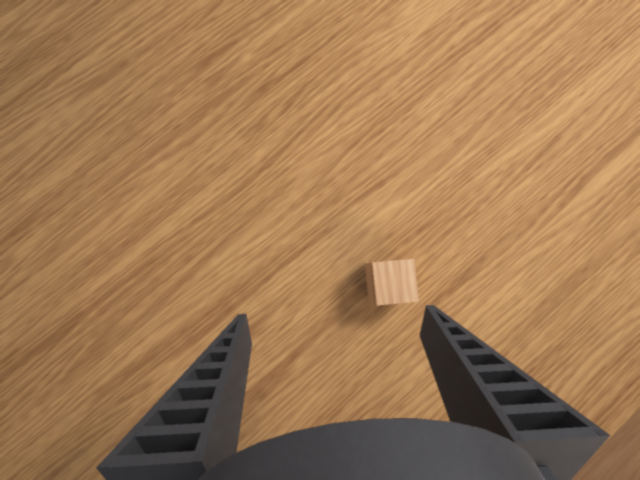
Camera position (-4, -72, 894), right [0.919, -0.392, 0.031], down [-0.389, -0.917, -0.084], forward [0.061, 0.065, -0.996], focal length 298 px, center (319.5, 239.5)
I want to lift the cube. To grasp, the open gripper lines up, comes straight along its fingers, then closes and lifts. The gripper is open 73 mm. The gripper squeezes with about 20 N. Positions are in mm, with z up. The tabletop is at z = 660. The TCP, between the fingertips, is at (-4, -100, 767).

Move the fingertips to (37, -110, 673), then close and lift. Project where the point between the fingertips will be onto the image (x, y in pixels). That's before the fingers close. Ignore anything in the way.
(382, 289)

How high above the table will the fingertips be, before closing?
13 mm

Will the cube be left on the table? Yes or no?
No
